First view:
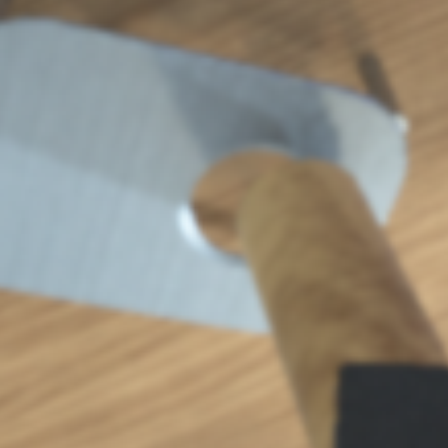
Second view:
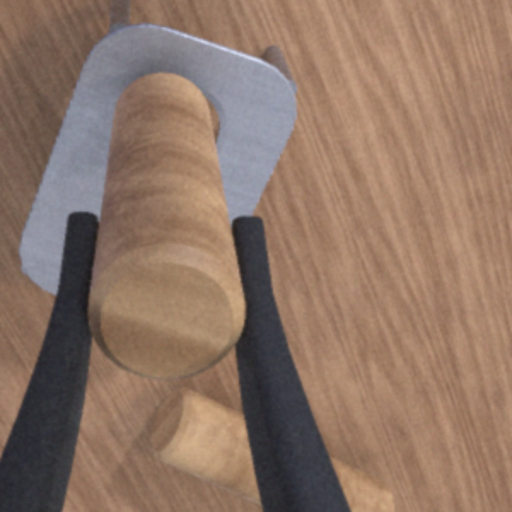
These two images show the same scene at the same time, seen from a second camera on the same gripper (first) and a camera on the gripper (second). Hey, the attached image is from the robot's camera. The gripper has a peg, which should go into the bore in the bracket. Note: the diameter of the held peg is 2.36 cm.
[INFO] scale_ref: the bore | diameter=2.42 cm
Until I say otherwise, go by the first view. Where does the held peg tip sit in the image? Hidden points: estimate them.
[299, 210]

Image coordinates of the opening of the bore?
[254, 208]

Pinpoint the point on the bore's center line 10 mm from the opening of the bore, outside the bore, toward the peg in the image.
[260, 240]

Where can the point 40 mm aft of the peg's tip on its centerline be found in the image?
[359, 352]

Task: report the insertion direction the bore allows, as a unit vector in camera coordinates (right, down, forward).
[-0.21, -0.58, 0.79]

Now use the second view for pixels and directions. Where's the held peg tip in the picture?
[161, 115]

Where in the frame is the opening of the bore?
[173, 130]

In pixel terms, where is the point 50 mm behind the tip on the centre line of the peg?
[164, 207]

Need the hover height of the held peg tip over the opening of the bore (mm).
7 mm

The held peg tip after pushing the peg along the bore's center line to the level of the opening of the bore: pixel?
[160, 104]

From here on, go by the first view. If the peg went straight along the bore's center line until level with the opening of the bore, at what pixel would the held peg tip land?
[294, 189]

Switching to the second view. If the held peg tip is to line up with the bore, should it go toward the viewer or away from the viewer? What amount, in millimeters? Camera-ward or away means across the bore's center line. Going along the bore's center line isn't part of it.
Away, 8 mm

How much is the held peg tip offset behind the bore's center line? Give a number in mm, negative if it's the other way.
-8

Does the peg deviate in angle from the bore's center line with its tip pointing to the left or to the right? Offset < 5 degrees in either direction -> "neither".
neither

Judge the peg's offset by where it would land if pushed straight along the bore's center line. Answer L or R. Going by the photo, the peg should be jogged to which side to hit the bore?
R

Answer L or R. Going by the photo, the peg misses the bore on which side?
L

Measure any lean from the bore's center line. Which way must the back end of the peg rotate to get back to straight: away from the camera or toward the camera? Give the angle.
Away from the camera, 6°

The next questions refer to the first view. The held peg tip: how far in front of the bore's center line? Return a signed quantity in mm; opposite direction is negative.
2
